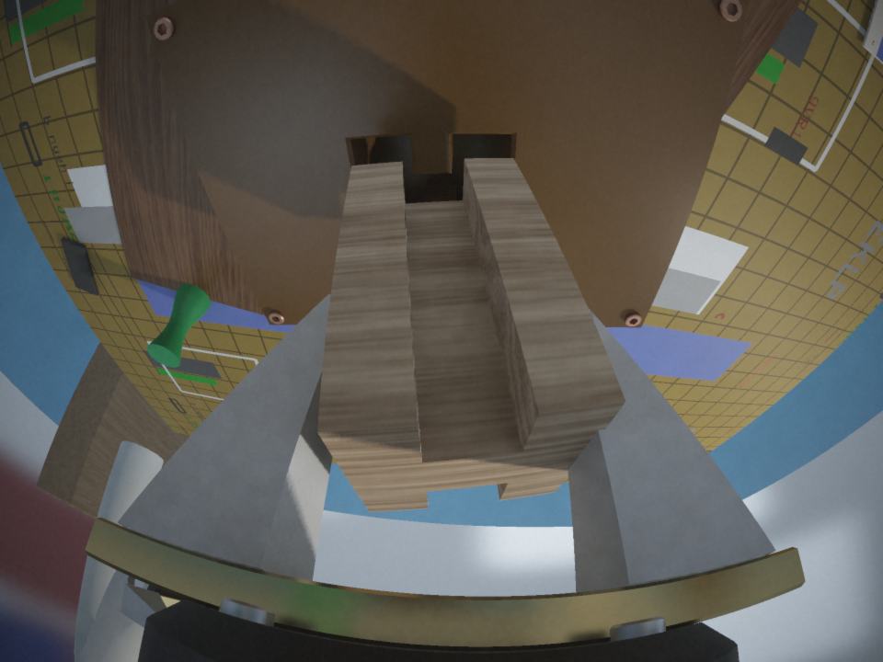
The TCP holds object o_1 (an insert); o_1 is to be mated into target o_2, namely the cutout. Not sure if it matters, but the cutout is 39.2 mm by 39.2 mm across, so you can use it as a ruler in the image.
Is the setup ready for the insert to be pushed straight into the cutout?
No. Tilt the insert's tail end 8° left, pivoting on its tip. Twist it 3° counterclockwise, as seen from its tail end. Then guide it straight in.

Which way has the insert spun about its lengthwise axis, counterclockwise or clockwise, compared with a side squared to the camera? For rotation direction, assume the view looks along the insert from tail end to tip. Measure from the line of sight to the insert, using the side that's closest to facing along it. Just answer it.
clockwise

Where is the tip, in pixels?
[434, 225]

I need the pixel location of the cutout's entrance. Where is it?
[434, 203]

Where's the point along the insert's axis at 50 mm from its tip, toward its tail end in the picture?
[461, 410]

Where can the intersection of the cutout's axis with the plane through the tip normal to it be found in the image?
[431, 227]

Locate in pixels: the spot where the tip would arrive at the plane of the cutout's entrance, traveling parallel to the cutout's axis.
[437, 201]

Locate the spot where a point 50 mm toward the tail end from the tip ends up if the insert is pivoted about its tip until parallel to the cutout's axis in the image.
[415, 411]
